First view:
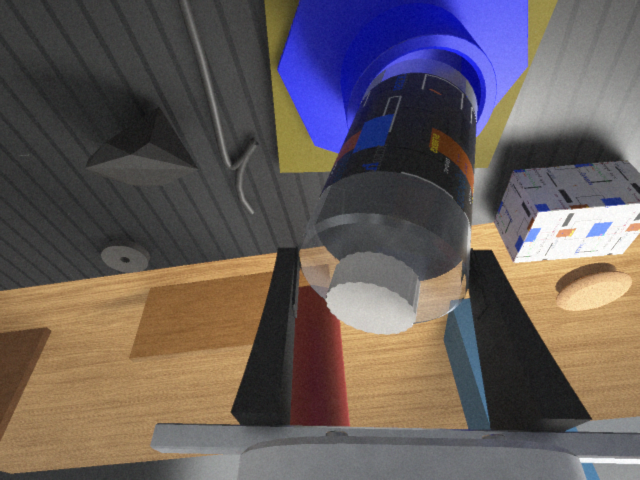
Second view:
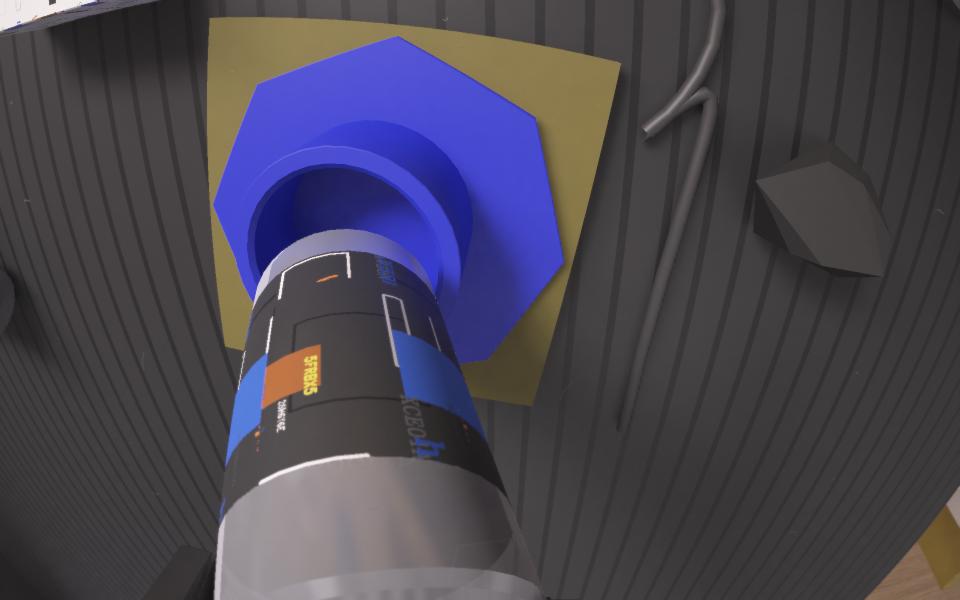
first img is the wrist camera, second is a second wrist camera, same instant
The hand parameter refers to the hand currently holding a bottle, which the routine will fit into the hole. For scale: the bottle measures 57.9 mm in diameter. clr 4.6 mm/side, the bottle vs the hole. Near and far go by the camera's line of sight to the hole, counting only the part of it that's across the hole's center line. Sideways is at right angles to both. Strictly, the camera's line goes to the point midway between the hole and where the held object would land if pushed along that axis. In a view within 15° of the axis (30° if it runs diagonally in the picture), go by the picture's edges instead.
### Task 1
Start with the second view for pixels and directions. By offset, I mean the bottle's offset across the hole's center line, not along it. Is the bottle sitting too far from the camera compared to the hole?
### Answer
Yes
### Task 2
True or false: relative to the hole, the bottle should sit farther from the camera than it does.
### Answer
False
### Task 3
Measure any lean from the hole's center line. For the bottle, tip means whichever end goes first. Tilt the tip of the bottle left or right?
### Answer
Right
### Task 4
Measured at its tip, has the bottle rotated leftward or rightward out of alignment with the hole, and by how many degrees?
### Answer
Leftward, 17°
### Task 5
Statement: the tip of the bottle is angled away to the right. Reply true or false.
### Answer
false
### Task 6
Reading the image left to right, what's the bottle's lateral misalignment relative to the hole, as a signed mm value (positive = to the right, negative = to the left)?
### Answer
+9.1 mm
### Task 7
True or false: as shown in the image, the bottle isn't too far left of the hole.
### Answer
True
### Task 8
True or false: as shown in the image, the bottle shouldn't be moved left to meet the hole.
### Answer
False
